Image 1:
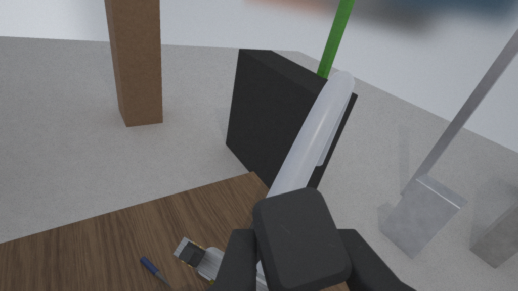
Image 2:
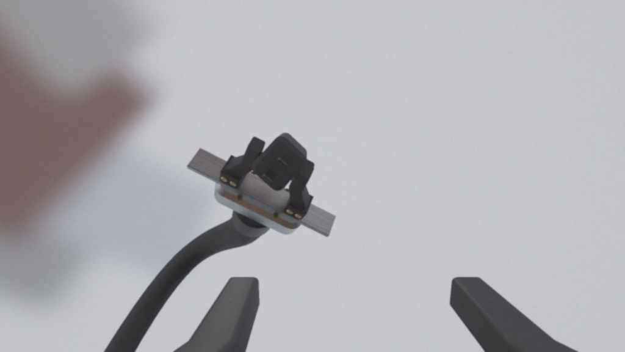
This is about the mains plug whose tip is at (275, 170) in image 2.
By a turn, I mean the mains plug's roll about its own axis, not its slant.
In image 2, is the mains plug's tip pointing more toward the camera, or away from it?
toward

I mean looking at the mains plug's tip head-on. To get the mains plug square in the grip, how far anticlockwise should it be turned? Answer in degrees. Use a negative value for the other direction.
16

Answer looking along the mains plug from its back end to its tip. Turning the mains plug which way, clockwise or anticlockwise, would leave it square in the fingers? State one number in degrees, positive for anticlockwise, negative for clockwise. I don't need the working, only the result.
-16

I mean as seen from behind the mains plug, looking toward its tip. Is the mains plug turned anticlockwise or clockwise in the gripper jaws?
anticlockwise

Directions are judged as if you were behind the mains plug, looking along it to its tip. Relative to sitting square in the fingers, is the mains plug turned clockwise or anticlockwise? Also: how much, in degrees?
16 degrees anticlockwise
